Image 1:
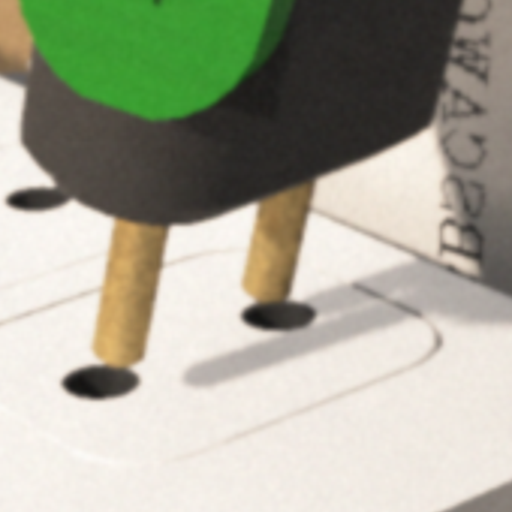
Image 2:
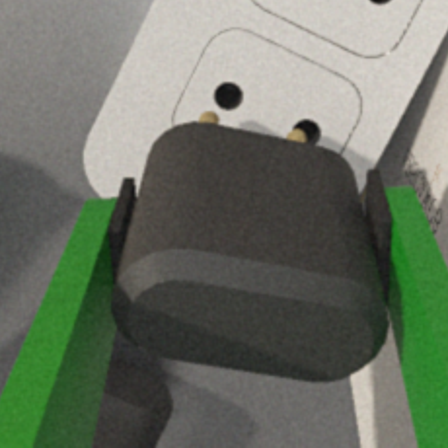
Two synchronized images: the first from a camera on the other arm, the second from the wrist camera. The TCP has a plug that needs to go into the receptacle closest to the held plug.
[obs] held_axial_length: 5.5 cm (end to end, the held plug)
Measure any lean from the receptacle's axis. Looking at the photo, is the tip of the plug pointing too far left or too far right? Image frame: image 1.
It's pointing too far left.

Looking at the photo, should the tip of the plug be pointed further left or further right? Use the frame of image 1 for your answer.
It should be pointed further right.

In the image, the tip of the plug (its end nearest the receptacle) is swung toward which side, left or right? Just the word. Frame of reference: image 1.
left

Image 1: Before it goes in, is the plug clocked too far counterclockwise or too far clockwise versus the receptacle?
counterclockwise

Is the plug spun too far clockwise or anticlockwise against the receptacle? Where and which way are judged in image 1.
anticlockwise

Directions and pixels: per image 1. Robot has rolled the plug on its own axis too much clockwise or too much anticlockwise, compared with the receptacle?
anticlockwise

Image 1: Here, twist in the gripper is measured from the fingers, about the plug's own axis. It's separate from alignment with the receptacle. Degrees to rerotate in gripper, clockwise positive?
-16°

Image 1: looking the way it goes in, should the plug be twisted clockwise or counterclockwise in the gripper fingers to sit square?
counterclockwise

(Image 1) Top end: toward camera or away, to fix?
away

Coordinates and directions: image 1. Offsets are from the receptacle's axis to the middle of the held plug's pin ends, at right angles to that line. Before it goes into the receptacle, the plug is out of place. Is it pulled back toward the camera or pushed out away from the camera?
Pulled back

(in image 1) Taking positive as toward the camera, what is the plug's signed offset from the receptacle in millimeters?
+3.5 mm
